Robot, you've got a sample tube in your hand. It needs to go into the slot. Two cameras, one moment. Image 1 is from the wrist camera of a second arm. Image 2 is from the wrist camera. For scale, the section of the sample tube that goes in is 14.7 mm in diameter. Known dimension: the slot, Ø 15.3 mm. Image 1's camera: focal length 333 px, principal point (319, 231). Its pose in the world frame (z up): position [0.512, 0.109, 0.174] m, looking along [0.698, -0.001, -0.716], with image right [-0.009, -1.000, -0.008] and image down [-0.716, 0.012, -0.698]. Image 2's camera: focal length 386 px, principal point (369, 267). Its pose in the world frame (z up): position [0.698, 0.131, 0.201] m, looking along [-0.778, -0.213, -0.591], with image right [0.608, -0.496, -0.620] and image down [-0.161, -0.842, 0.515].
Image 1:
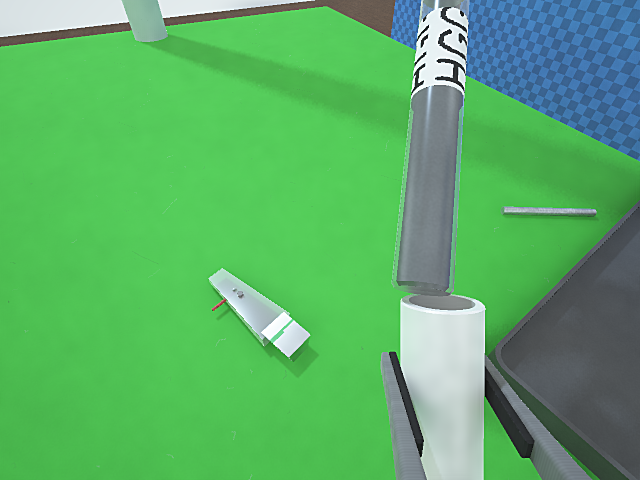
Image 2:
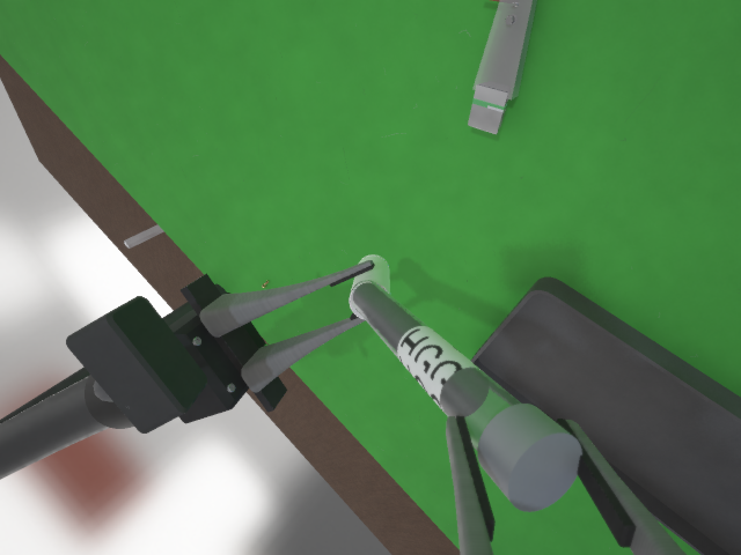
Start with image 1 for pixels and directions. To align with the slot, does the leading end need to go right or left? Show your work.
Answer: Leading end at (421, 291), slot at (441, 301)
Gap along the axis ≈ 2.5 mm
Pushed straight in, it lands at (421, 301)
Its miss has a component of 19.7 px left
Scale that way ≈ 4.31 px/mm
Offset = 19.7 / 4.31 = 4.6 mm
So: right
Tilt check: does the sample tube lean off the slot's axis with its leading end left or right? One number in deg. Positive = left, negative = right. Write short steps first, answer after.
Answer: Leading end at (421, 291)
50 mm back along its center line: (435, 117)
If it were straight, that would be at (421, 83)
The difference has a component of 13.1 px right
At about 4.04 px/mm, that's 13.1 / 4.04 = 3.2 mm
Its tail end leans asin(3.2 / 50) = 4° that way, so its leading end points left
So: 4
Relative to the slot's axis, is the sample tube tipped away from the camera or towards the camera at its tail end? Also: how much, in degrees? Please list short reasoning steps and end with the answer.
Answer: If it were straight, the sample tube would be seen about 78° from end-on
It's seen about 98° from end-on
Its tail end leans 98 - 78 = 20° away from the camera, so its leading end points towards the camera
So: away, 20°
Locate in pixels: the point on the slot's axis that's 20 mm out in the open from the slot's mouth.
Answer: (441, 219)
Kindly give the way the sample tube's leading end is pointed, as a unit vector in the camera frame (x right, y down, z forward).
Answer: [-0.16, 0.95, -0.27]
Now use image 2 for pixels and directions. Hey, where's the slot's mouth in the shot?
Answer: (369, 301)
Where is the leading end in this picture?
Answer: (365, 294)
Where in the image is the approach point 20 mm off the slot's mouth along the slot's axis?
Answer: (368, 318)
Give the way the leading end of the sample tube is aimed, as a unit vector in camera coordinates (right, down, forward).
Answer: [-0.33, -0.25, 0.91]
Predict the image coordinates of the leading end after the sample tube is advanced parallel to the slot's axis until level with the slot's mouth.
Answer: (365, 292)
